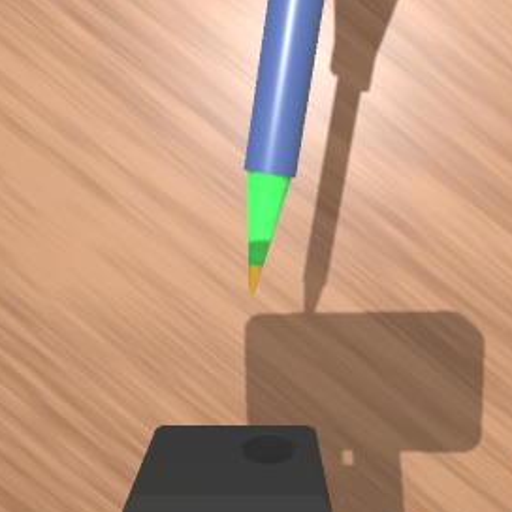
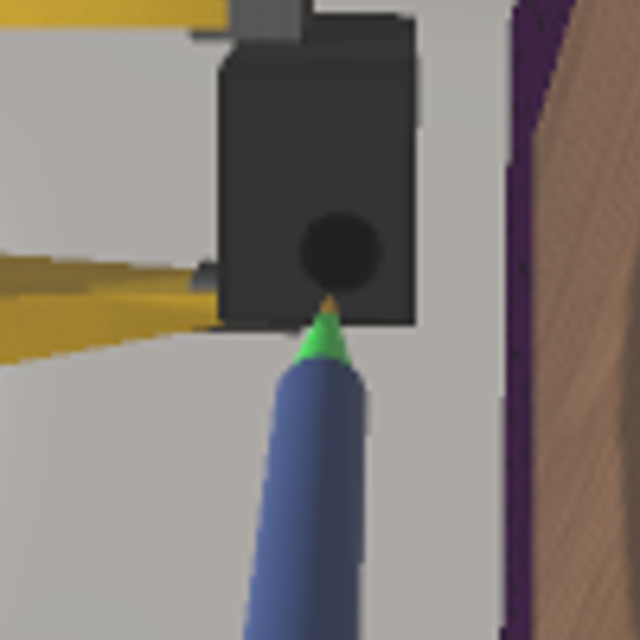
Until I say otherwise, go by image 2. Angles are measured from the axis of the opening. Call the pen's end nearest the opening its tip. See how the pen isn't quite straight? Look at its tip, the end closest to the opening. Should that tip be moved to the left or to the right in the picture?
Right

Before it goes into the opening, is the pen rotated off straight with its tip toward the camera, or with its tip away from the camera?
It's rotated with its tip toward the camera.

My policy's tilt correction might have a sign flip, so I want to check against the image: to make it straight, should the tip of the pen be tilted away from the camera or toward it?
The tip should be tilted away from the camera.

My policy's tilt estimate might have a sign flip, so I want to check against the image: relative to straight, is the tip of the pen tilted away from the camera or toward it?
The tip is tilted toward the camera.

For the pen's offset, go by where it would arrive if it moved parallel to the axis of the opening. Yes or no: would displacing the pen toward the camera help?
No

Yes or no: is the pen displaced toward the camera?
Yes

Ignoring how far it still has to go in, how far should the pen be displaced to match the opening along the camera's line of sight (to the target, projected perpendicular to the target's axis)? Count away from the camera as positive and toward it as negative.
+2.7 mm
